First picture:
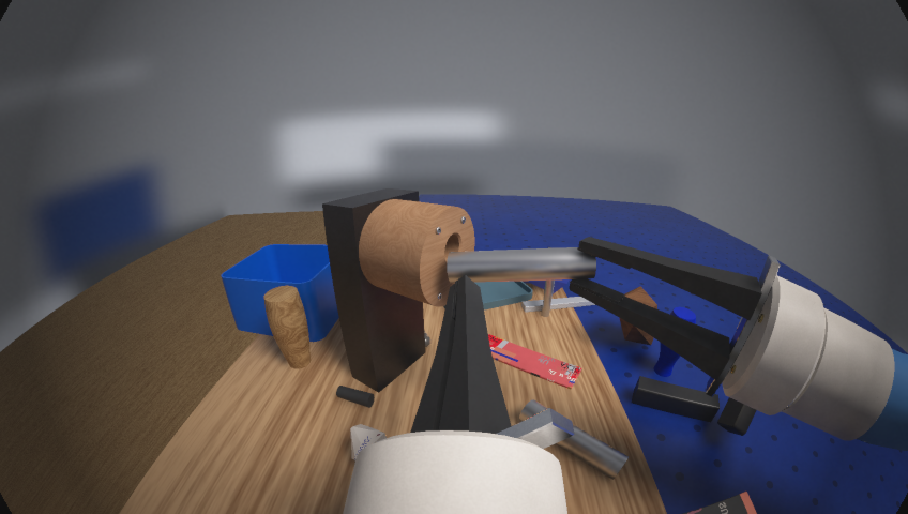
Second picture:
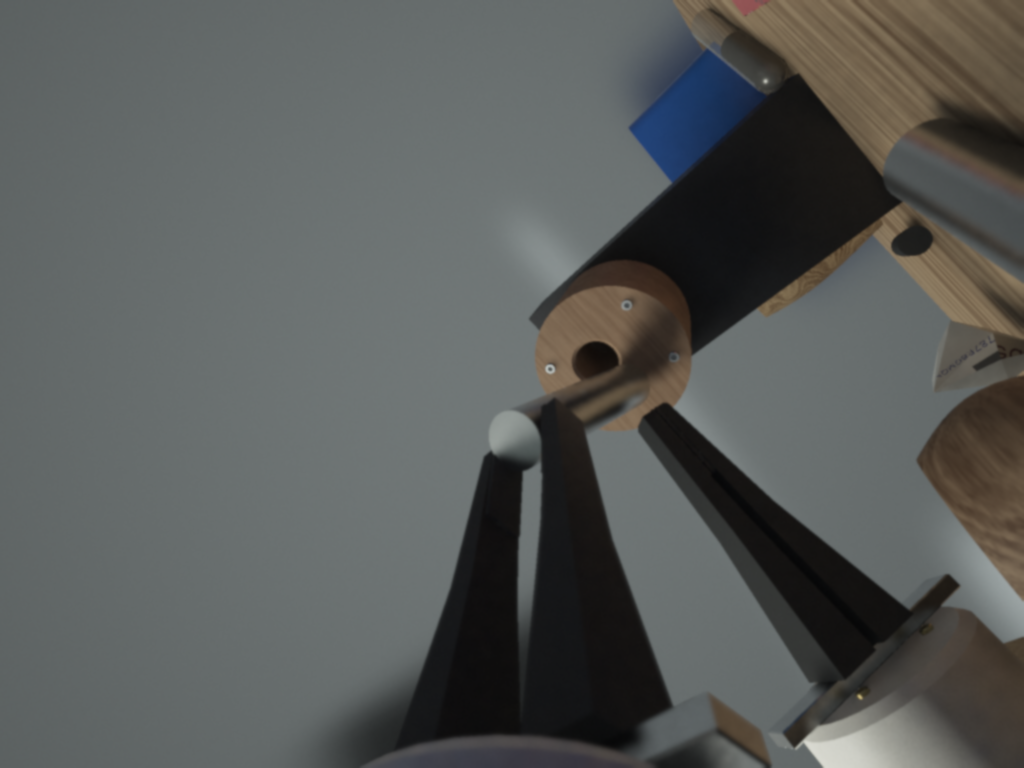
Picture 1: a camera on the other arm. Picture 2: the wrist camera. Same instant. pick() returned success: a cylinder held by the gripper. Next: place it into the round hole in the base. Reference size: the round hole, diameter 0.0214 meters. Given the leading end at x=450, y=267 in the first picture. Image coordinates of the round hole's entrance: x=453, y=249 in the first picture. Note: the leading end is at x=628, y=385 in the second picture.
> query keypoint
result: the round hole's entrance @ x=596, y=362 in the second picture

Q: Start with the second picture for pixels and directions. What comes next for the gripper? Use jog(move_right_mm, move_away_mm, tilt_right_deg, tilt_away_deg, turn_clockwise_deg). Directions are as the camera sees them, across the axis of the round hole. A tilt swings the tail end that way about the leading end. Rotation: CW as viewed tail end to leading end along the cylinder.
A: jog(-17.5, -3.7, 20, 6, 0)
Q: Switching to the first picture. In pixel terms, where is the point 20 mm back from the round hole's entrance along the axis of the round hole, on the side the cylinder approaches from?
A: x=477, y=254
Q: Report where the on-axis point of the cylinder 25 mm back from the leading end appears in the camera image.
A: x=486, y=266
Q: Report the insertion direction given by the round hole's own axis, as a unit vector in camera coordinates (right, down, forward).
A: [-0.85, -0.19, 0.49]
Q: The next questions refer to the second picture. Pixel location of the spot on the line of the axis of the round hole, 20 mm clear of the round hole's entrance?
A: x=590, y=378
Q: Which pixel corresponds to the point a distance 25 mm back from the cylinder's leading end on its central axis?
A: x=605, y=396
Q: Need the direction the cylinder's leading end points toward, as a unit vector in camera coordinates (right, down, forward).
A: [0.56, -0.19, 0.81]
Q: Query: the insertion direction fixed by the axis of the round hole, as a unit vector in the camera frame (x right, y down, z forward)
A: [0.26, -0.39, 0.88]
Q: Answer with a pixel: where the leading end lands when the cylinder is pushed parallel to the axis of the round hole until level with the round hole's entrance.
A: x=629, y=379
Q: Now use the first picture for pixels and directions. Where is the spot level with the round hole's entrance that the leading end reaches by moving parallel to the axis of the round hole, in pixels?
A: x=441, y=264
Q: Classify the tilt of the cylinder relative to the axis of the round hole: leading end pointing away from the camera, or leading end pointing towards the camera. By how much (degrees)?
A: 16° towards
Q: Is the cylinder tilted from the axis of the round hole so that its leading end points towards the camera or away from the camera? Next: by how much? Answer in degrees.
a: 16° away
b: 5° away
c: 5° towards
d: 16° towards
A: d
